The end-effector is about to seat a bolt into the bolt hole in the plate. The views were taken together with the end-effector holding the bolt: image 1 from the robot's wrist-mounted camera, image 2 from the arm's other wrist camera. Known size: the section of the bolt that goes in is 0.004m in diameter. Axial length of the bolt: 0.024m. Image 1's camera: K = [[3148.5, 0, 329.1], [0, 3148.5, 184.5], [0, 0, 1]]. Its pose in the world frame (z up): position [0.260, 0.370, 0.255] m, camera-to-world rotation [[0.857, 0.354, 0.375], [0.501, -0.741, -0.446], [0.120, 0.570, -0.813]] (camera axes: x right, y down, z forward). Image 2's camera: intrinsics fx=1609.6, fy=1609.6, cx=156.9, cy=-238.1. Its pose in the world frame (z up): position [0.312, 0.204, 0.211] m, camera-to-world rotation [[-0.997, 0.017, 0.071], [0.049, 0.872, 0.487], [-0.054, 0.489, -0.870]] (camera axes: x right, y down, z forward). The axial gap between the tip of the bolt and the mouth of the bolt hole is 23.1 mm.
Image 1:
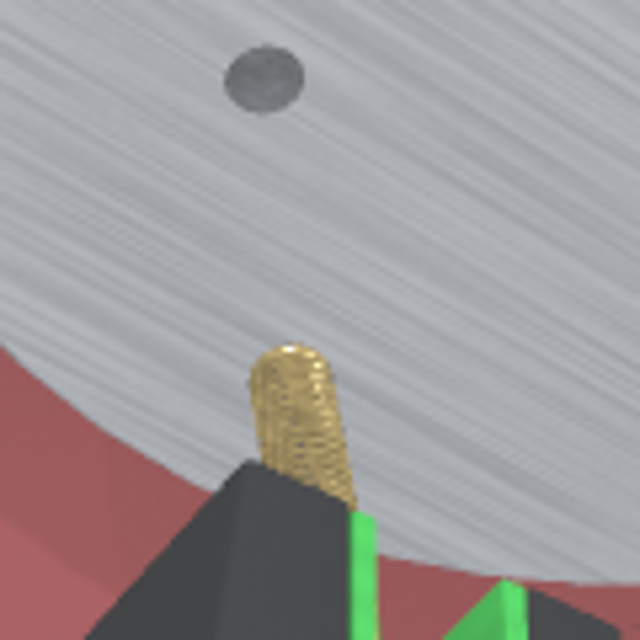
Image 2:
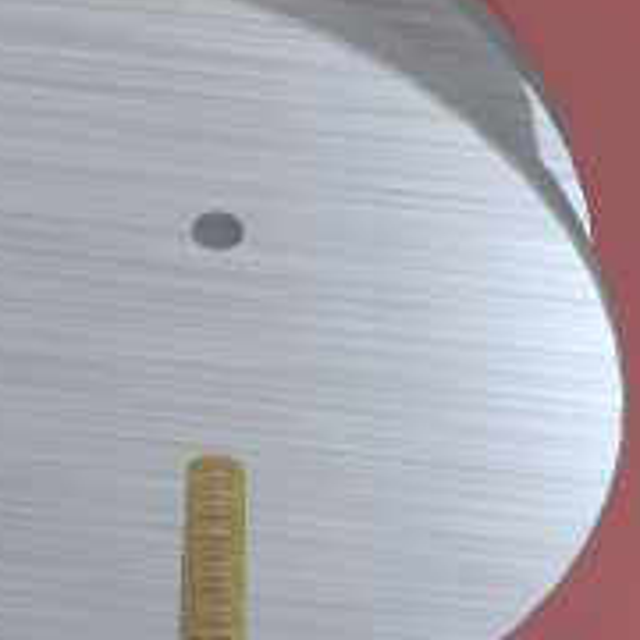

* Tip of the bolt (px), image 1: [290, 375]
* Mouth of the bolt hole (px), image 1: [264, 80]
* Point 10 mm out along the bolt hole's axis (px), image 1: [285, 189]
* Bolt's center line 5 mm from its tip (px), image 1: [302, 444]
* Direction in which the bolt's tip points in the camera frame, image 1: [-0.12, -0.57, 0.81]
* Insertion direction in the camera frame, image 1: [-0.12, -0.57, 0.81]
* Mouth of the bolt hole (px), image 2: [217, 231]
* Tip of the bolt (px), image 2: [215, 470]
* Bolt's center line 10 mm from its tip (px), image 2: [211, 614]
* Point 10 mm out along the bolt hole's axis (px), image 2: [214, 331]
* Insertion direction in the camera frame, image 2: [0.05, -0.49, 0.87]
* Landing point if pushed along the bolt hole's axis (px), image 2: [221, 214]
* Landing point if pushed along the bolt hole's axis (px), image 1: [241, 103]

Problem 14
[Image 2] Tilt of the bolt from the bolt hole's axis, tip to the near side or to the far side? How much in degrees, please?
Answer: 0.0°

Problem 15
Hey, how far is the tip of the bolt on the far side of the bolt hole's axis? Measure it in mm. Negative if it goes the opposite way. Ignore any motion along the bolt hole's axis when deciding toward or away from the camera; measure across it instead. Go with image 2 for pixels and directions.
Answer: -2

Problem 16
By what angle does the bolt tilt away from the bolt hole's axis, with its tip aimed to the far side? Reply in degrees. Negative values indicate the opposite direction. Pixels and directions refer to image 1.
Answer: 0.0
